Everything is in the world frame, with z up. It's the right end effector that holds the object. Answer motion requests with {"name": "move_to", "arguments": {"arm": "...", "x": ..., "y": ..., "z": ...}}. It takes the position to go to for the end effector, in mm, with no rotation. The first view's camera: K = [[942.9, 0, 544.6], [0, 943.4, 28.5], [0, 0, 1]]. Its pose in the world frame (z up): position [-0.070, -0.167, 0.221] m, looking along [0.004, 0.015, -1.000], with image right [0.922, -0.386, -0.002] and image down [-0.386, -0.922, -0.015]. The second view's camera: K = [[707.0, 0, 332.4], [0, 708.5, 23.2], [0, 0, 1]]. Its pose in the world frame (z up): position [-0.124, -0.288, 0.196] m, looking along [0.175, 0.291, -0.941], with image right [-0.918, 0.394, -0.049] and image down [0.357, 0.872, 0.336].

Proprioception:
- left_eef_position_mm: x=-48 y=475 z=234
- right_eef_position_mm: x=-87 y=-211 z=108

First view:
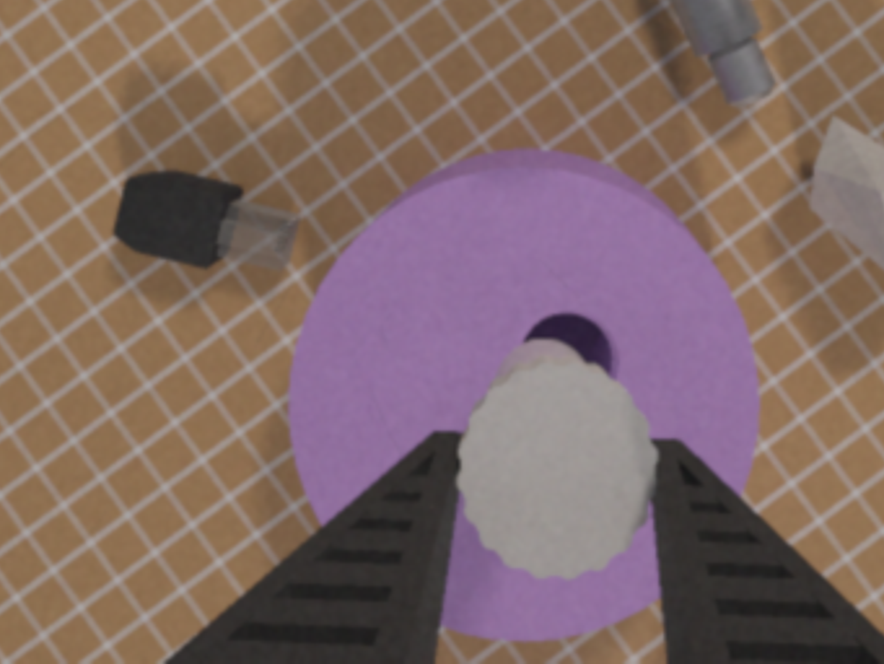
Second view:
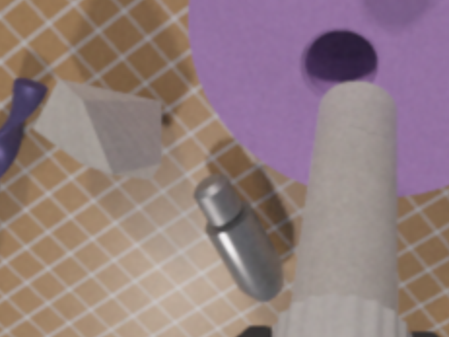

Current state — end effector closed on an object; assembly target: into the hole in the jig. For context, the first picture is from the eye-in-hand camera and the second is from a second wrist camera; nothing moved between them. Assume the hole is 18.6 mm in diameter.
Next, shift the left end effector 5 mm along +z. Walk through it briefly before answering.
Now at x=-48 y=475 z=234
Move by x=0 y=0 z=5
x: -48 + 0 = -48
y: 475 + 0 = 475
z: 234 + 5 = 239
Answer: {"name": "move_to", "arguments": {"arm": "left", "x": -48, "y": 475, "z": 239}}
